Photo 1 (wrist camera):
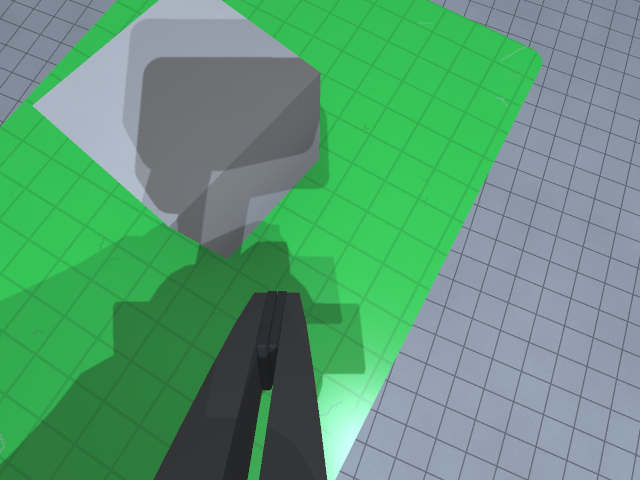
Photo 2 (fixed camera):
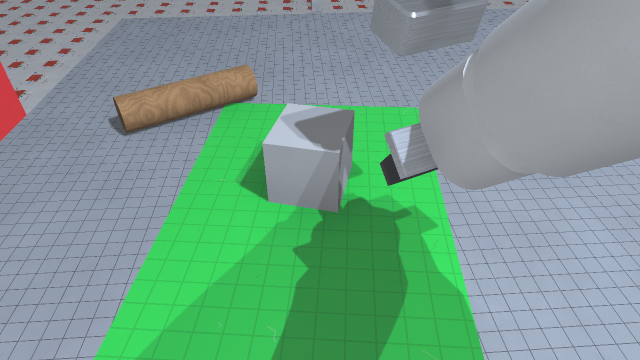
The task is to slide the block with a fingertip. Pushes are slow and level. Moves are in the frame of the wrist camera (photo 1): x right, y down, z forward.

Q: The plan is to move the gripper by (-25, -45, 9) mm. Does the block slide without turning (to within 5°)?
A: No.

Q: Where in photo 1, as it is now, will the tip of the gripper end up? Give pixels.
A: (200, 157)

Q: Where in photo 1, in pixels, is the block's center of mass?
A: (210, 139)
